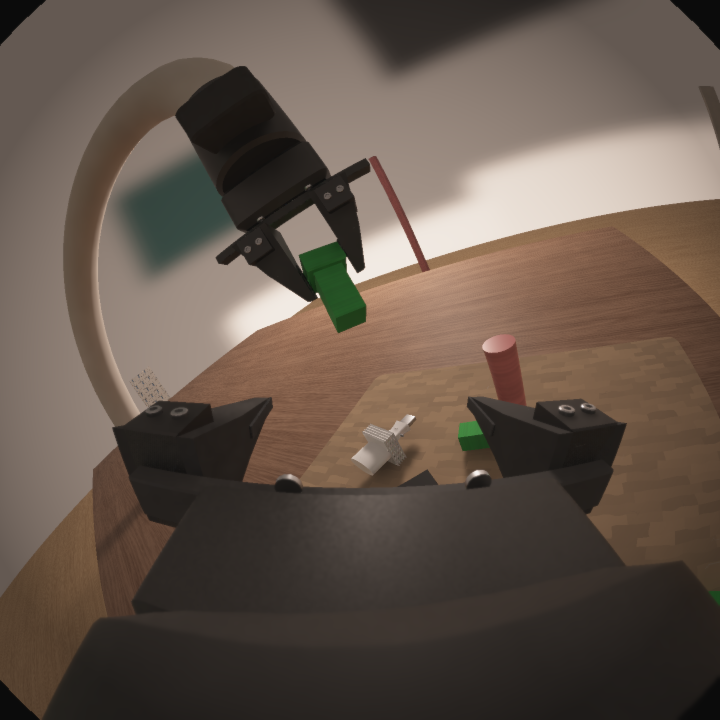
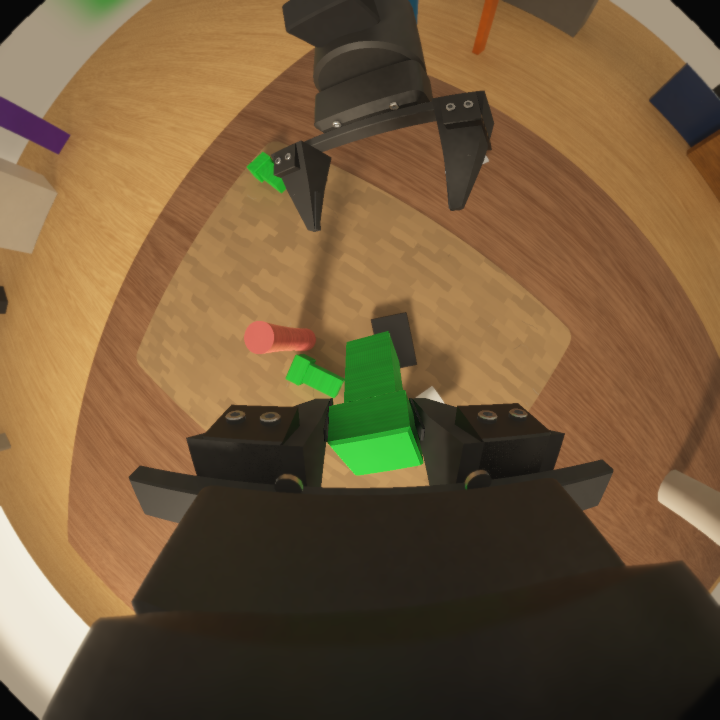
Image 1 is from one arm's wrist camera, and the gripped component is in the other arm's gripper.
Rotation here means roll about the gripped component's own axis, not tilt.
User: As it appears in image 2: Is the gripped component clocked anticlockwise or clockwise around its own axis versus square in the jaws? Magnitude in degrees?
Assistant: anticlockwise, 19.1 degrees
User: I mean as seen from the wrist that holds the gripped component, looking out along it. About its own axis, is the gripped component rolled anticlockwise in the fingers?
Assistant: yes
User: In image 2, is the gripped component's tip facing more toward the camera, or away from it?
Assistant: away
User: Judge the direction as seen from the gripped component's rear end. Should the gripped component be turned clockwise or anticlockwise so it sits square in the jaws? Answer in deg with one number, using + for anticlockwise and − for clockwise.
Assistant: -19.1
